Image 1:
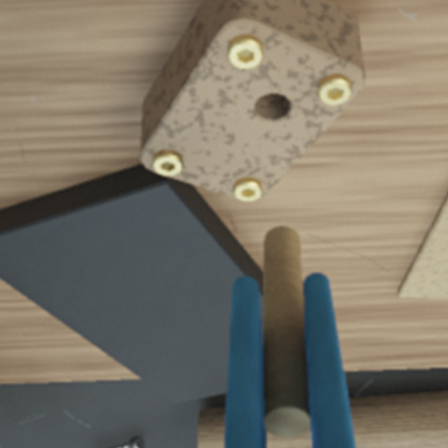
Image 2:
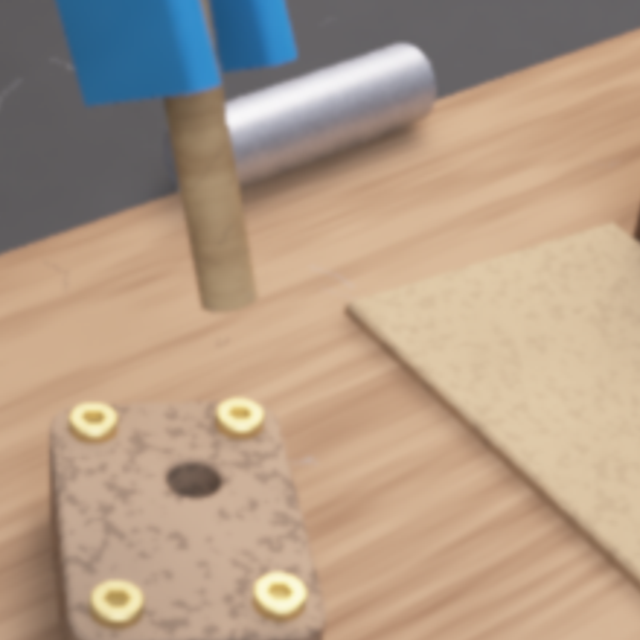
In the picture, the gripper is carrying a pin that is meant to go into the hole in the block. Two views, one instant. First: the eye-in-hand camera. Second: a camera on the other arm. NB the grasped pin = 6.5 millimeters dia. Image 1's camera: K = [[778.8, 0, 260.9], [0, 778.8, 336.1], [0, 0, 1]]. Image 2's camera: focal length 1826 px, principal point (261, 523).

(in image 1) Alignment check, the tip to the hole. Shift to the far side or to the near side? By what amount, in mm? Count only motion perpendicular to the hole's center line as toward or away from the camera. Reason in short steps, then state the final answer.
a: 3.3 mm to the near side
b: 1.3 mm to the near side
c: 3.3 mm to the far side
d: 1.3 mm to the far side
Image 1: tip at (282, 241), hole at (273, 108)
Image 2: tip at (229, 301), hole at (193, 477)
Let g be the gap along the axis, d the offset away from image 1's camera, and s the offset to the right in image 1
s ≈ 0.3 mm
In image 1 it looks 22.8 mm out along the axis: 0.72 g + 0.69 d = 22.8
In image 2 it looks 20.3 mm out along the axis: 0.76 g - 0.47 d + 0.44 s = 20.3
Solving: g = 28.5 mm, d = 3.3 mm
Answer: a
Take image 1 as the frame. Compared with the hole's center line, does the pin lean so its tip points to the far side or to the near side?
far side
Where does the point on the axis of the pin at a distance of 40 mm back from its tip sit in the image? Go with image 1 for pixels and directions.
(286, 409)
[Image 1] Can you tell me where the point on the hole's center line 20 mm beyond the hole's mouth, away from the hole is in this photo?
(277, 191)
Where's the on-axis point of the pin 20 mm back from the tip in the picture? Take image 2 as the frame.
(199, 130)
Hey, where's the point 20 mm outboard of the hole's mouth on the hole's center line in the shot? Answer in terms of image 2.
(204, 348)
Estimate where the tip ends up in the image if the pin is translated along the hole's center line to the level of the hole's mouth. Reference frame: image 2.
(212, 490)
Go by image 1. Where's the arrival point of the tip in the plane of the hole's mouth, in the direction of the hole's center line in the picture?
(275, 120)
